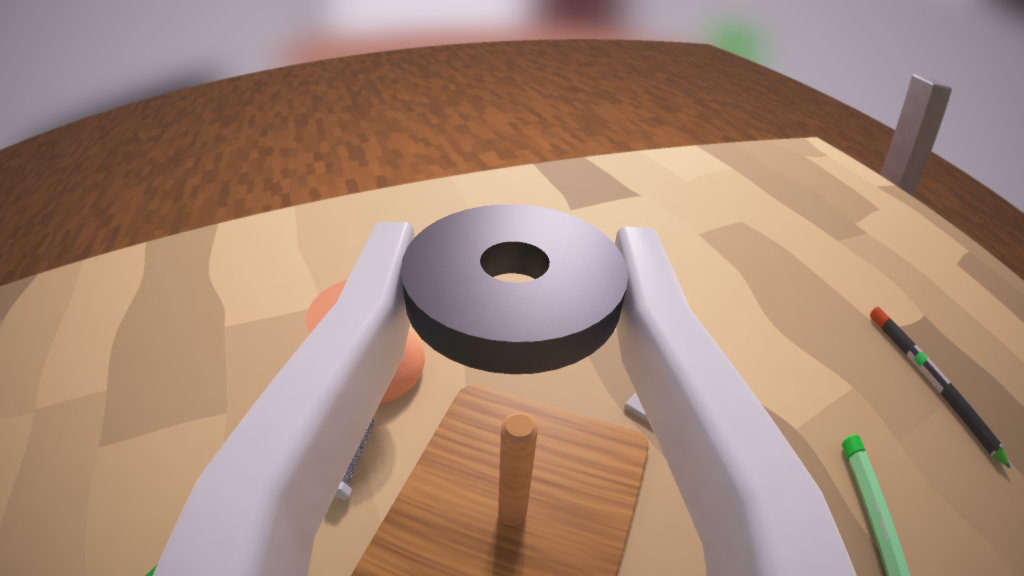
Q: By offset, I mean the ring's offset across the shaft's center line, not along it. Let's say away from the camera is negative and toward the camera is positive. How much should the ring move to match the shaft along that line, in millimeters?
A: -1 mm
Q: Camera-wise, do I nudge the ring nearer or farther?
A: farther
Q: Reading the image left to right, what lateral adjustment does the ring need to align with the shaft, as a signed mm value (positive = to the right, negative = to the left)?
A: +3 mm
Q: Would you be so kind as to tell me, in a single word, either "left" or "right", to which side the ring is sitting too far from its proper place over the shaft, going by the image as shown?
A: left
